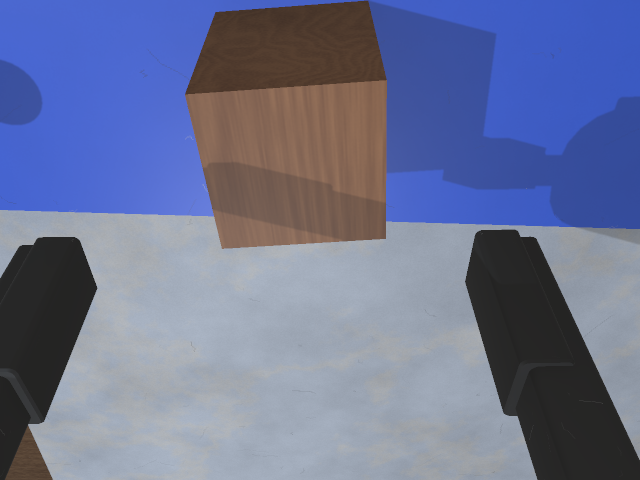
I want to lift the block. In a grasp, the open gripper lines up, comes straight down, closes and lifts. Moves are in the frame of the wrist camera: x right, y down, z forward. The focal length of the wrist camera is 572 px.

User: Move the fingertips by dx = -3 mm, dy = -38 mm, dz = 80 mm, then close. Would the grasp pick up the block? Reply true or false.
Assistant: true

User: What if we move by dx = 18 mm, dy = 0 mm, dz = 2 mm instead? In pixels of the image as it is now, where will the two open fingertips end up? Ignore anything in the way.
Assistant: [164, 263] and [539, 257]
